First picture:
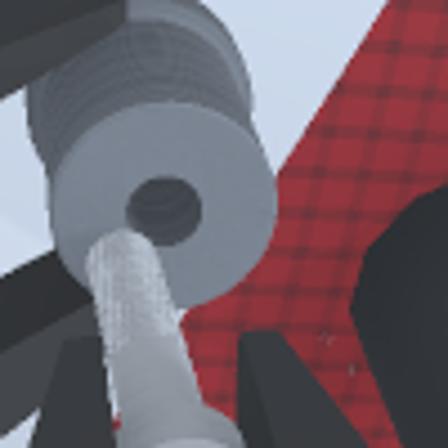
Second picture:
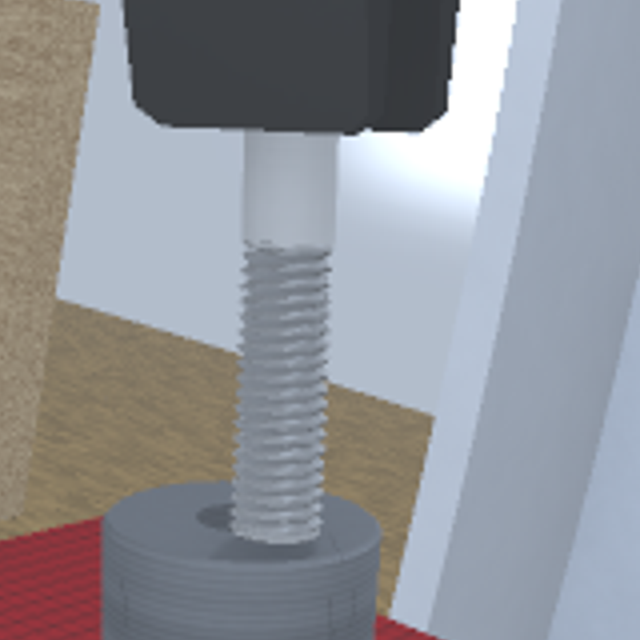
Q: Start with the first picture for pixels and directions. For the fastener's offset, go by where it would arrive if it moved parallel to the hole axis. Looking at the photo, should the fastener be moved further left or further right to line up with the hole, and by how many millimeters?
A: Further right, 4.2 mm
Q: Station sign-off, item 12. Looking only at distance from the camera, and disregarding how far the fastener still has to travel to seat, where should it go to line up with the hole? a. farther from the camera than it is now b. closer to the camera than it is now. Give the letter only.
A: b
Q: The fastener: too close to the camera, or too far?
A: Too far
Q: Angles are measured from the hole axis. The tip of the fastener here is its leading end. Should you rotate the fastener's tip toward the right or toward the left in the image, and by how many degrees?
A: Toward the right, 2°
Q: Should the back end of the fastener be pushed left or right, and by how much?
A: Left, 2°
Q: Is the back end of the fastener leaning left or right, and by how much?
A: Right, 2°
